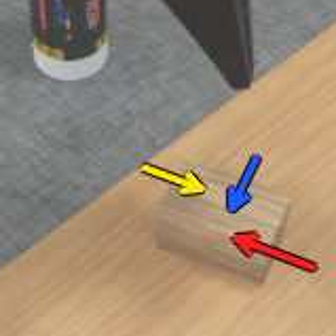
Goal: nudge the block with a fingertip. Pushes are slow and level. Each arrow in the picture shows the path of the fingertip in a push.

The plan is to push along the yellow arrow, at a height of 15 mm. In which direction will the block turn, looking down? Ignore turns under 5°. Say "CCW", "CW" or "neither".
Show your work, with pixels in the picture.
The push goes from [144, 167] to [201, 188].
In the picture, it goes mostly right.
The center of mass is at [223, 222].
The push's line passes above the center of mass.
Pushing right, above the center of mass, turns it clockwise.
Answer: CW
